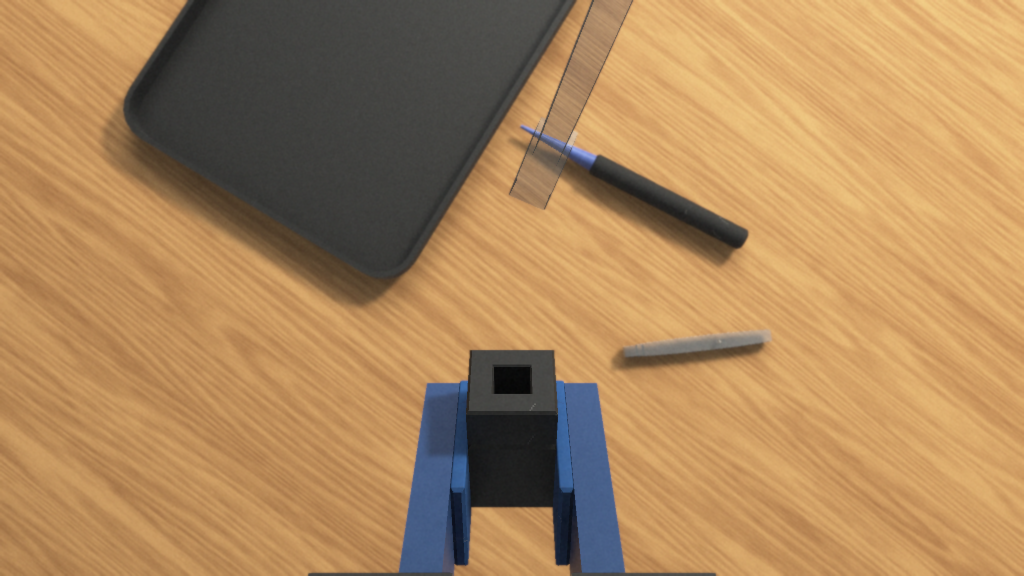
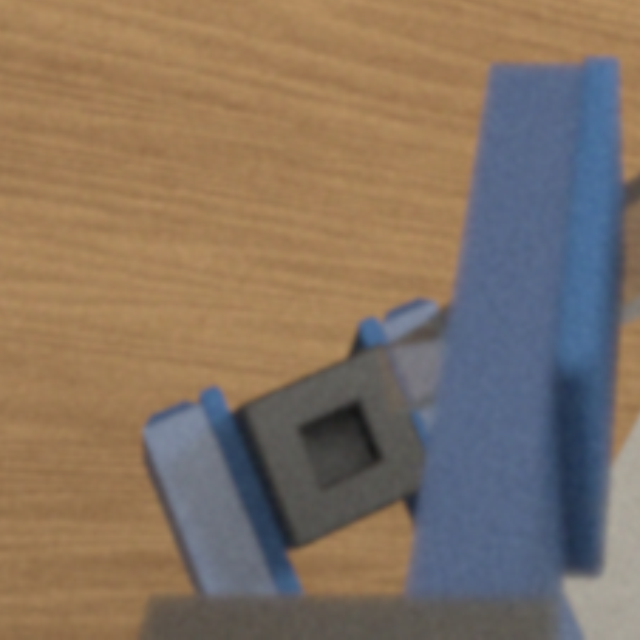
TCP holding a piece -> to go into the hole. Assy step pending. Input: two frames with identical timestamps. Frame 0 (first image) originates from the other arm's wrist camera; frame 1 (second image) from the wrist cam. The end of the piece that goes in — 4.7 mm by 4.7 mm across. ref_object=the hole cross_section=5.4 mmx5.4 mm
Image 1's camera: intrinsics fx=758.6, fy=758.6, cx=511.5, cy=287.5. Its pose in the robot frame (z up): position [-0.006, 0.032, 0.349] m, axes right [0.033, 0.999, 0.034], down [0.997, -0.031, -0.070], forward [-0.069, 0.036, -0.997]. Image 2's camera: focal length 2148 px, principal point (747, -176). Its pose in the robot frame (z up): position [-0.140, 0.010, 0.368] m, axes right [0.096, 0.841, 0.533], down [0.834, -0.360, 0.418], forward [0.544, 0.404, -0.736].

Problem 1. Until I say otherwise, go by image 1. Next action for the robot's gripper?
Swing the piece's tail end 20 degrees left and 3 degrees toward the camera, pivoting on its tip. Turn it 13 degrees counterclockwise, as seen from its tail end. Shift the piece 2.2 mm left and 2.4 mm toward the camera. Then push it straight in.

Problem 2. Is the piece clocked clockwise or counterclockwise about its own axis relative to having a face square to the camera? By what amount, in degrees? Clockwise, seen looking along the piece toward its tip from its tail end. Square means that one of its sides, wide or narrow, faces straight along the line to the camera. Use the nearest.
0 degrees
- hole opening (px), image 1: (511, 379)
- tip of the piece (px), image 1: (529, 194)
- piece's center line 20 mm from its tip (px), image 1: (594, 43)
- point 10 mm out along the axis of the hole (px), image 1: (511, 329)
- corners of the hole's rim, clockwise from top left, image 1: (494, 365), (529, 365), (530, 392), (493, 392)
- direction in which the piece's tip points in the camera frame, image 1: [-0.34, 0.75, 0.57]
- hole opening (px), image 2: (340, 443)
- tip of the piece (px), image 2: (411, 378)
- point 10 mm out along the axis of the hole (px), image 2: (357, 437)
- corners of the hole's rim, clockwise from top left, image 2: (299, 427), (358, 400), (382, 459), (323, 487)
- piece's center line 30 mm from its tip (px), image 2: (622, 257)
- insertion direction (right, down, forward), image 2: [-0.30, 0.31, 0.90]
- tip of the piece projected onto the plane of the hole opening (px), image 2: (354, 406)
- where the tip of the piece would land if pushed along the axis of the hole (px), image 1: (526, 367)

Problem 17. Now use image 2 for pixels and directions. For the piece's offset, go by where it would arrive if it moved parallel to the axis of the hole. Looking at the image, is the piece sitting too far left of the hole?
No

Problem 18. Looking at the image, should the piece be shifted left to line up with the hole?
Yes

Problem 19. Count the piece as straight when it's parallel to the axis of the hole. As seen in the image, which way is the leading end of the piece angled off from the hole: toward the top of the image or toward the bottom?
bottom

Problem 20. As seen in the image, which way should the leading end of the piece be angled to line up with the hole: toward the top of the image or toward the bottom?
top
